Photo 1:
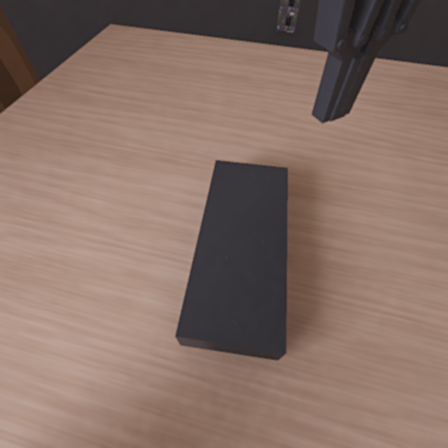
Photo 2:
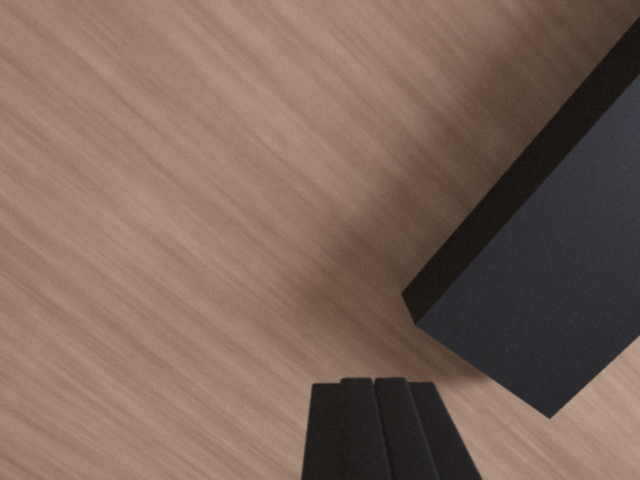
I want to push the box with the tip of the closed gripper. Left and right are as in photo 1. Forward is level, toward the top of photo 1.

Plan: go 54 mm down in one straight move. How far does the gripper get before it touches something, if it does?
All the way
